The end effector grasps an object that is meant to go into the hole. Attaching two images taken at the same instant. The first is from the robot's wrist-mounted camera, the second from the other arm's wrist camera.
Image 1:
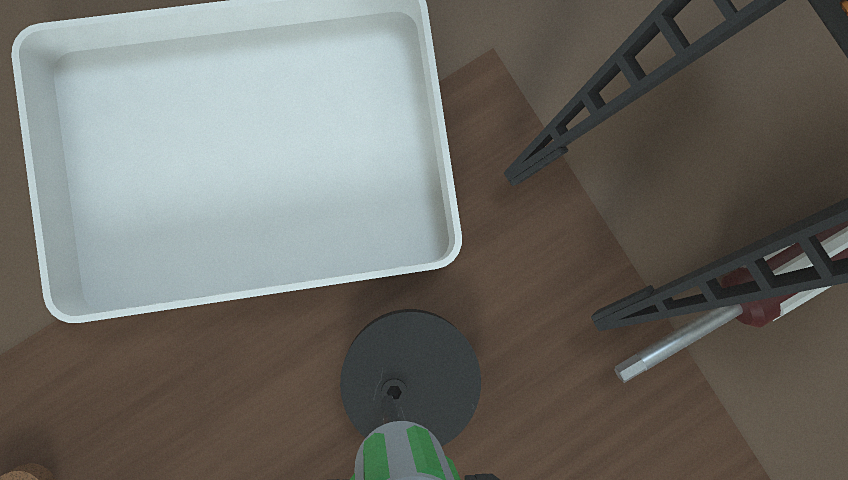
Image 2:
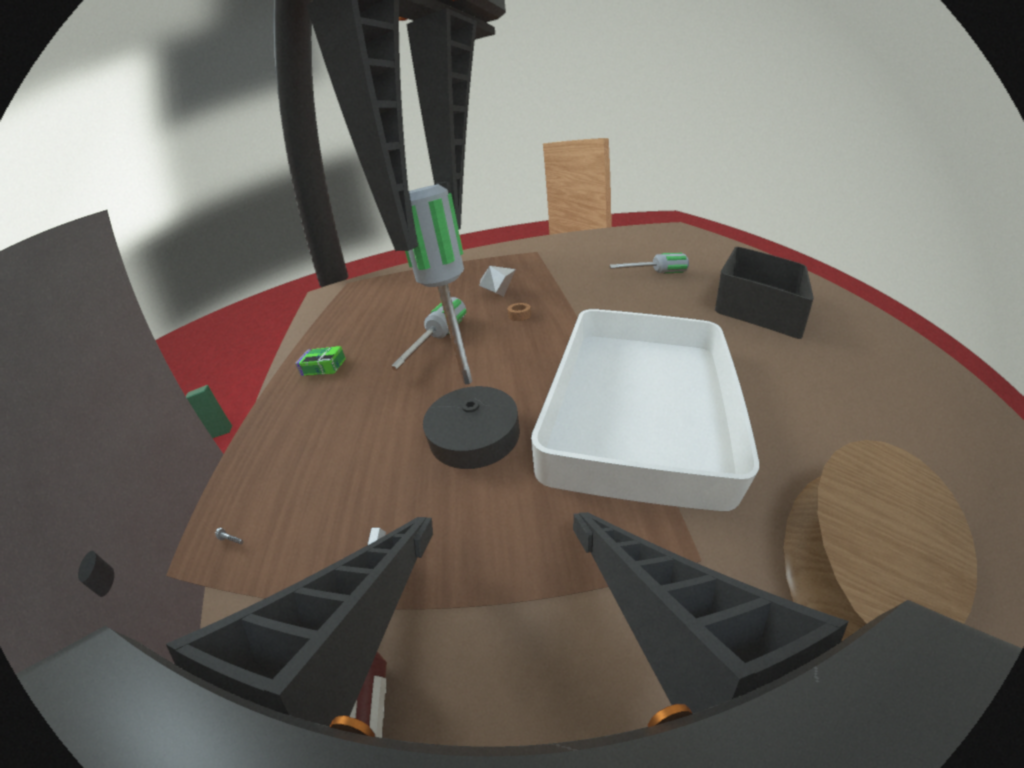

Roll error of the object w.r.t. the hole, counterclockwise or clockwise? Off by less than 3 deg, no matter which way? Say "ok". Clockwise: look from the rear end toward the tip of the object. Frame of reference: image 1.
ok
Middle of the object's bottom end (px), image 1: [388, 401]
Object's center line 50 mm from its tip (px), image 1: [397, 449]
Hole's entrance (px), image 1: [394, 392]

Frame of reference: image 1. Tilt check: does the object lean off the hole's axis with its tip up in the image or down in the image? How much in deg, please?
Up, 1 deg

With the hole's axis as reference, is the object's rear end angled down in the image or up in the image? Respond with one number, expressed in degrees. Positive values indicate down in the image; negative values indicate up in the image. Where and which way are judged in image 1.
1
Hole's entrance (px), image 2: [470, 404]
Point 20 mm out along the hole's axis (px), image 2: [463, 375]
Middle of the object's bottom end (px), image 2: [467, 382]
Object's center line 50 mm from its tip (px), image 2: [445, 298]
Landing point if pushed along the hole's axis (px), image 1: [388, 393]

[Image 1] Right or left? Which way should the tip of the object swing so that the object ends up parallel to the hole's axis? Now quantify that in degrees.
Right, 3 deg
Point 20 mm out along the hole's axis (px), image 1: [394, 405]
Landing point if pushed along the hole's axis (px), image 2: [472, 401]
